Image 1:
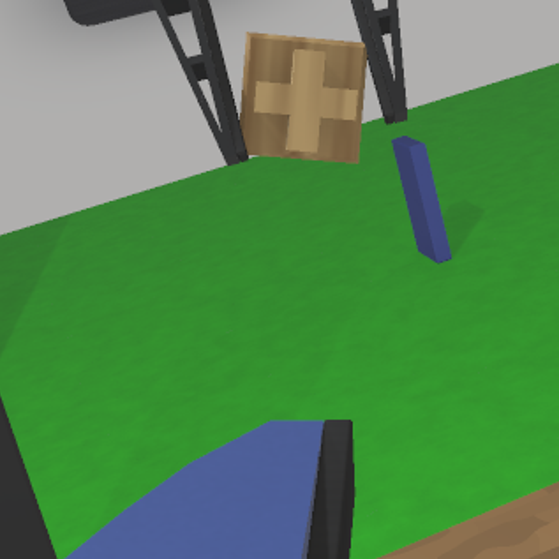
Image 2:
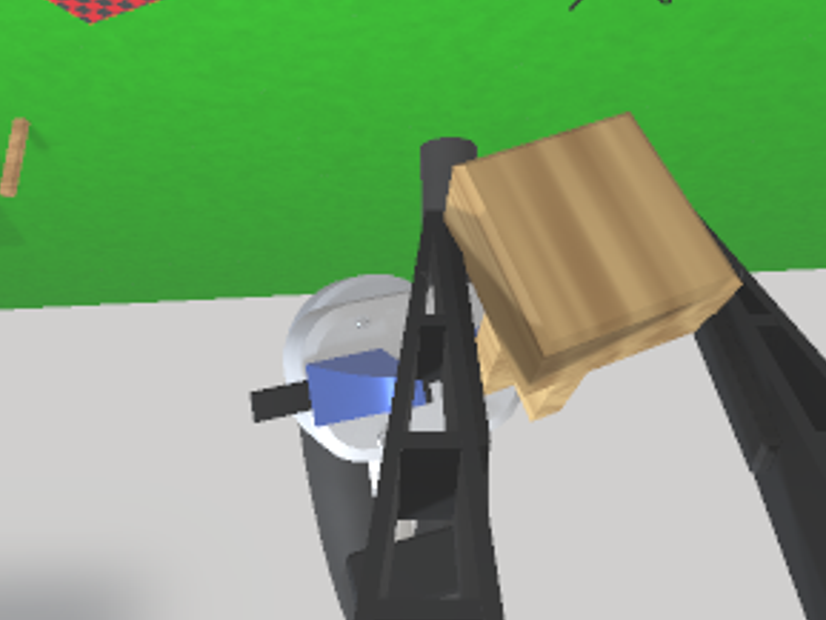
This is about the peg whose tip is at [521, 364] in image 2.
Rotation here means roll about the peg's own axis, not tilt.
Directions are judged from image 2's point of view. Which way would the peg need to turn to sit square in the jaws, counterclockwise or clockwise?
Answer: clockwise

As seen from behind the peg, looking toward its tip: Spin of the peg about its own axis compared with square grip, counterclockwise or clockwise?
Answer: counterclockwise

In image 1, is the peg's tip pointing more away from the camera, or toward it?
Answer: toward

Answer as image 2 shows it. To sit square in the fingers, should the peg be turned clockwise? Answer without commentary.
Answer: yes
